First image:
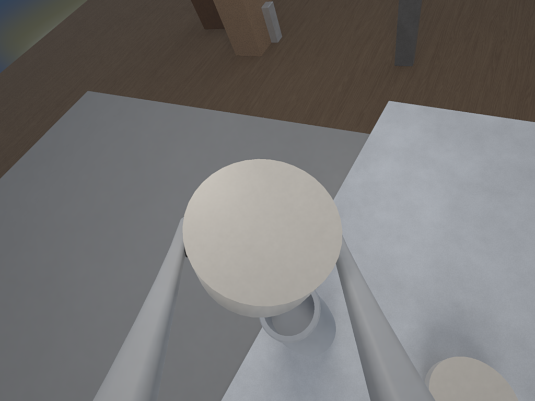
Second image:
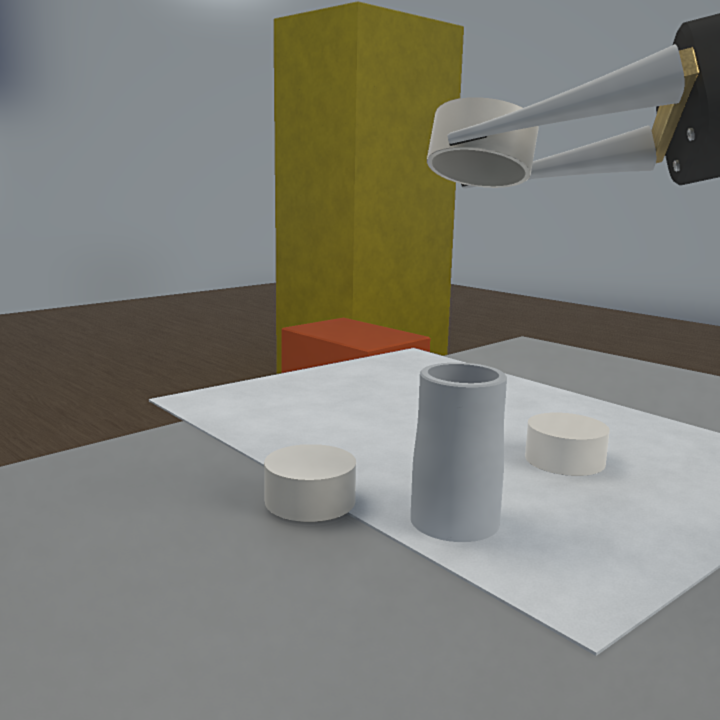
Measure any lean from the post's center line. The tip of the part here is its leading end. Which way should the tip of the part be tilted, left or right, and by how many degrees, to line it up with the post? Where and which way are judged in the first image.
Right, 21 degrees
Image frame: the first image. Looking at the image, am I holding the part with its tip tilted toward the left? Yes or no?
Yes
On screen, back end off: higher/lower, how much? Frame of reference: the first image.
Lower, 3°
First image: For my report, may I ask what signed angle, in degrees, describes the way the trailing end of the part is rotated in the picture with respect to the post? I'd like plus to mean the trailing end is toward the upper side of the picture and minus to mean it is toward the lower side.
-3°
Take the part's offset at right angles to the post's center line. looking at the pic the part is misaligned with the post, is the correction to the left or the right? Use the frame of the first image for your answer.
to the left
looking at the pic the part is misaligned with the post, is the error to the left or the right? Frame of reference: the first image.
to the right
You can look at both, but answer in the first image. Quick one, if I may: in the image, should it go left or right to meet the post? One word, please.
left
